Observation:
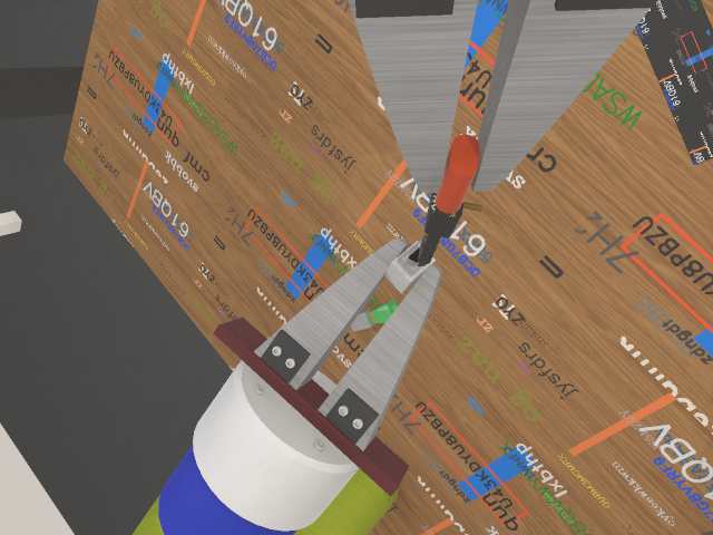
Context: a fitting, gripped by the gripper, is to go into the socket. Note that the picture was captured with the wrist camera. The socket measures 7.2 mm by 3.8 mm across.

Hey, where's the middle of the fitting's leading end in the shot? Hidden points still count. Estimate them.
[422, 260]

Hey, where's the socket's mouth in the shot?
[418, 255]

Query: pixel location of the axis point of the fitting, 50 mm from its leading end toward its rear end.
[451, 189]

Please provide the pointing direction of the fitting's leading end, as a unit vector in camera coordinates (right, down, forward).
[-0.05, 0.41, 0.91]

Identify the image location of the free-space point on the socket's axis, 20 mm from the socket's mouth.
[431, 235]

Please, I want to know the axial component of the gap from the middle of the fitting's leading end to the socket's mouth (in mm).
2.7 mm

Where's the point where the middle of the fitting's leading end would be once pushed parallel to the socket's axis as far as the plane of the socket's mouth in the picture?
[421, 262]

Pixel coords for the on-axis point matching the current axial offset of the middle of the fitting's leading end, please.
[419, 252]

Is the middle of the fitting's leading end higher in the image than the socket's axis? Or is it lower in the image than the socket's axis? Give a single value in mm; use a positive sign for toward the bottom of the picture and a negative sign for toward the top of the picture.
2.8

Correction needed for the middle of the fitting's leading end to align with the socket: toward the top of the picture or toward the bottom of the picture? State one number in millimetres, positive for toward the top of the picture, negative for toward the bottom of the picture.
2.8

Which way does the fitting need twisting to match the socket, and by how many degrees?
Clockwise, 36°

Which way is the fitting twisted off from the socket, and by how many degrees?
Counterclockwise, 36°

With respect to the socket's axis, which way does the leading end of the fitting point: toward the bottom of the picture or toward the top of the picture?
down

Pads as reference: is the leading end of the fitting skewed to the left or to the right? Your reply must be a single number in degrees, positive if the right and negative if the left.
-5
